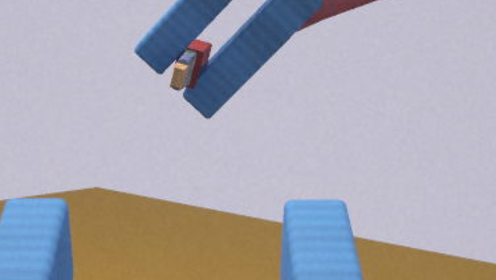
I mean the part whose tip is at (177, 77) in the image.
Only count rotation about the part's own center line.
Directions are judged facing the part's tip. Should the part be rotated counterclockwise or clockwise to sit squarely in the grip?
Clockwise

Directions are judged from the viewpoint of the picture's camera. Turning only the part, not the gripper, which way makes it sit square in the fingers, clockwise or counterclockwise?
Clockwise

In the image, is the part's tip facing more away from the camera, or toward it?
Toward

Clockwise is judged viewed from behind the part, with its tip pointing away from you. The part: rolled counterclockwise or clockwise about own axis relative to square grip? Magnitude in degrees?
28.7° clockwise
